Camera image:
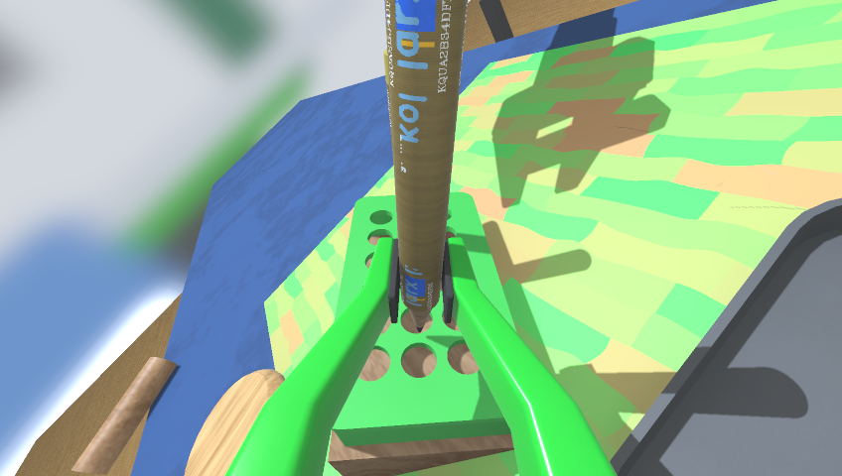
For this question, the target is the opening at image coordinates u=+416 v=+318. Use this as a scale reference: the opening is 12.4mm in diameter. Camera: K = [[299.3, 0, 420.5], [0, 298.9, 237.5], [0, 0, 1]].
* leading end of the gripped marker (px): (419,330)
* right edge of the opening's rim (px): (432,317)
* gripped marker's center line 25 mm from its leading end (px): (420,288)
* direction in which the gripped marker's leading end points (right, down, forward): [-0.01, 0.72, 0.69]
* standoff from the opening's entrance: 3.0 mm
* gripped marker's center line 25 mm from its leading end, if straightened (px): (417,287)
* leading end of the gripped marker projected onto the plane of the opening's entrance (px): (419,335)
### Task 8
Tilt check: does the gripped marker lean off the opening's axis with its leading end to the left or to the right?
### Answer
left
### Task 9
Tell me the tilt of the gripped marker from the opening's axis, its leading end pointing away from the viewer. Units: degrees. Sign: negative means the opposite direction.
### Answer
+1
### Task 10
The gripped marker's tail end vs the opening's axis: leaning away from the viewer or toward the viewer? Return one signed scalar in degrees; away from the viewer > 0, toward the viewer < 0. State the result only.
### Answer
-1
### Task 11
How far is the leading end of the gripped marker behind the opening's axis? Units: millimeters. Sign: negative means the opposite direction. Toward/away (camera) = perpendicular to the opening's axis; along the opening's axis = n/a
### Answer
-6.9
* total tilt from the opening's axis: 2 deg
